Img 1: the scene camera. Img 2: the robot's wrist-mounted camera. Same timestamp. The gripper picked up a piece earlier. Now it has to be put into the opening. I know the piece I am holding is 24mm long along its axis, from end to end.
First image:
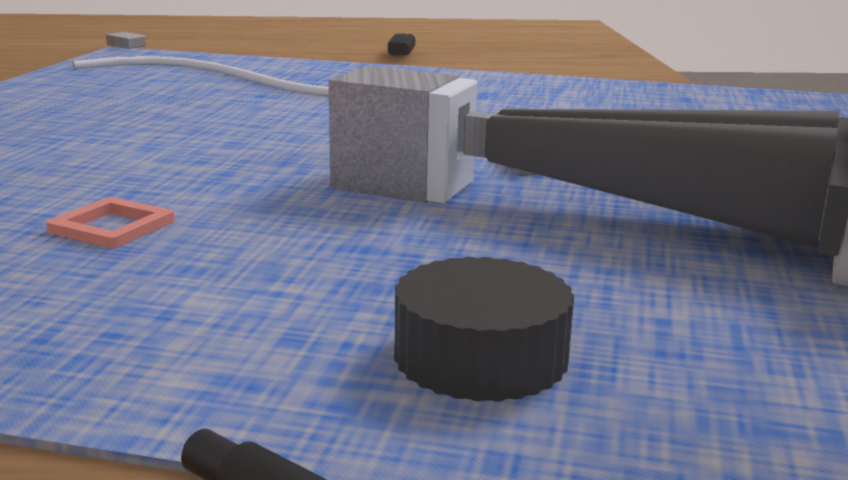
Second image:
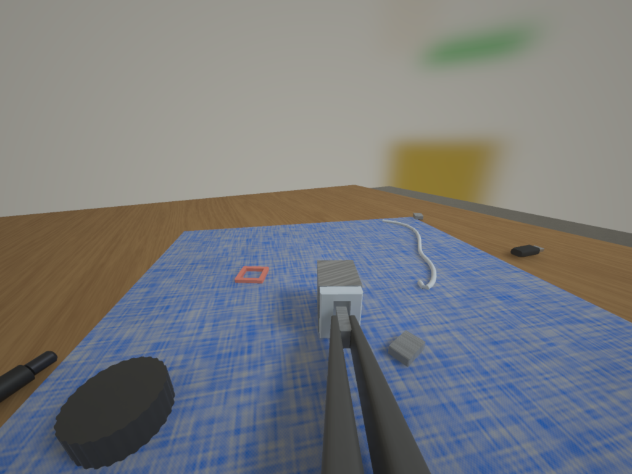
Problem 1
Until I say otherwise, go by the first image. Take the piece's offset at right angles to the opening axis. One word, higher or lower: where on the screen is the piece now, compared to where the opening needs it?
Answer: lower
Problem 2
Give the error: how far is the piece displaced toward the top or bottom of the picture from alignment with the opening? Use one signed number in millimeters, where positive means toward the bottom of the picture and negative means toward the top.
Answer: +0.6 mm
